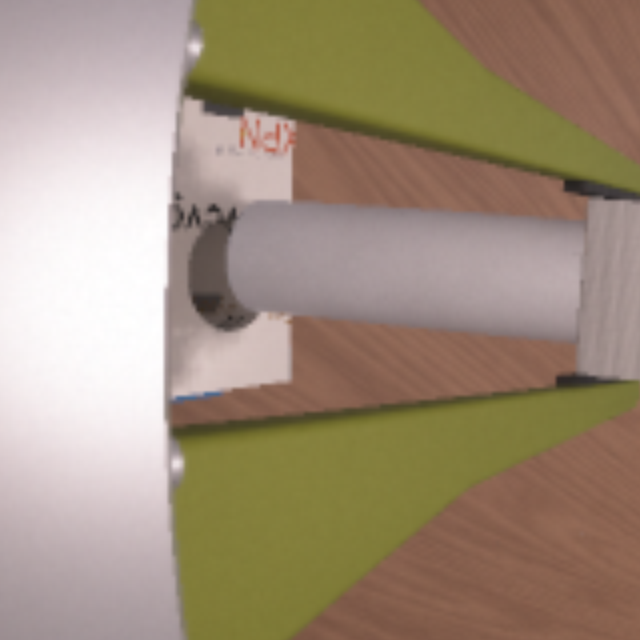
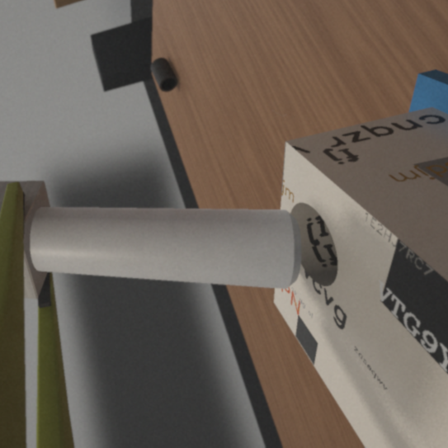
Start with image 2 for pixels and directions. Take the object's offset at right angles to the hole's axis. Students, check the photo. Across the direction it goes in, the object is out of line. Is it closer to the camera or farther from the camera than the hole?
Farther
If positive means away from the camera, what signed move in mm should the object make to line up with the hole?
-4.8 mm
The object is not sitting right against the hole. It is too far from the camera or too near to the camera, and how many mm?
Too far from the camera, by 4.8 mm.
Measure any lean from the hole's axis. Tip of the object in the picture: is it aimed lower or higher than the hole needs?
lower
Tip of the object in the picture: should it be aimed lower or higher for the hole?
higher
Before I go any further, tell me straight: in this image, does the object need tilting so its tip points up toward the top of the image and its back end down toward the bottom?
Yes
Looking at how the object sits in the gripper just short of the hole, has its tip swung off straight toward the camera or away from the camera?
Its tip has swung 9° toward the camera.
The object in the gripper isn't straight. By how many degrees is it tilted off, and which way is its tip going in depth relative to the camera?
9°, tip toward the camera
